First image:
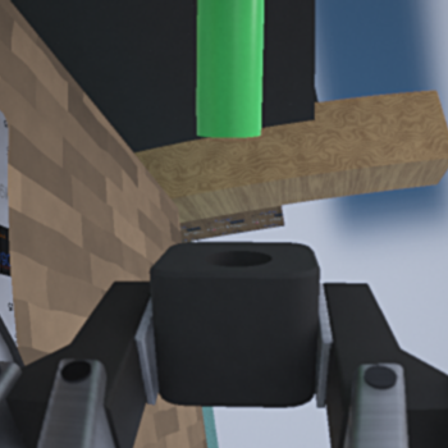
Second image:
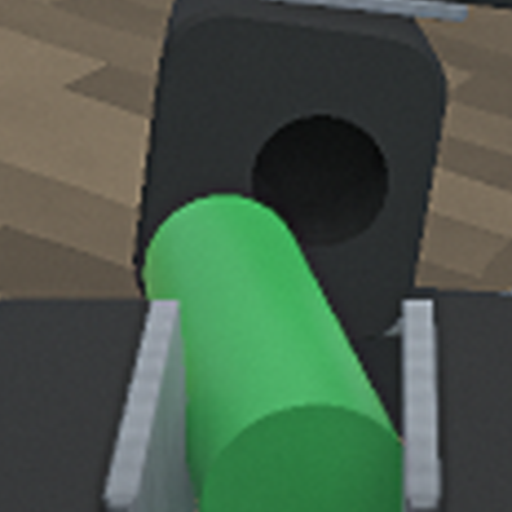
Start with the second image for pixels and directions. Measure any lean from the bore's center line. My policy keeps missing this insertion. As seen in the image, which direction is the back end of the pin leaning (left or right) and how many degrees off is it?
Right, 6.9 degrees

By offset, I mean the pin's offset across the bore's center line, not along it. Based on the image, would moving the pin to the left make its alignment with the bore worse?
Yes

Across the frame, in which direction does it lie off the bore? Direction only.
left
